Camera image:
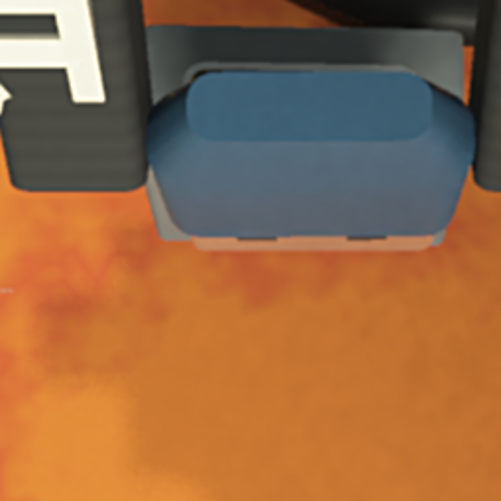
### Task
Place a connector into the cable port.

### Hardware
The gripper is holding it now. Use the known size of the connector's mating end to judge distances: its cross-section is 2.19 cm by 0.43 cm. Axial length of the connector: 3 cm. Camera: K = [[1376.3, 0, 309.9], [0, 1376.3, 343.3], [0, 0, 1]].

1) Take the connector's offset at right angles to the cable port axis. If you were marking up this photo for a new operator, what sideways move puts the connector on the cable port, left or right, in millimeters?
Left, 1 mm
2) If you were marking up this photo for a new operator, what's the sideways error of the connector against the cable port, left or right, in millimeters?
Right, 1 mm
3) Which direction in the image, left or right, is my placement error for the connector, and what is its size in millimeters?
Right, 1 mm
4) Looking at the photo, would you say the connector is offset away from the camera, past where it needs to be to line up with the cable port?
No
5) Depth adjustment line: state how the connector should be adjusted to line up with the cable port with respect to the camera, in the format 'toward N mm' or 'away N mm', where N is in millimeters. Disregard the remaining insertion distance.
away 18 mm
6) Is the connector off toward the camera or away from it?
toward
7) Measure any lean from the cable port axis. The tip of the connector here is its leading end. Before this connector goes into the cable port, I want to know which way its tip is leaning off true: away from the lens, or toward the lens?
Away from the lens
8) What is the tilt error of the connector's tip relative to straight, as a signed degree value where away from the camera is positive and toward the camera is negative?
+6°
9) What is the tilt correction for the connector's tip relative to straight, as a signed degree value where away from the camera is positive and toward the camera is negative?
-6°
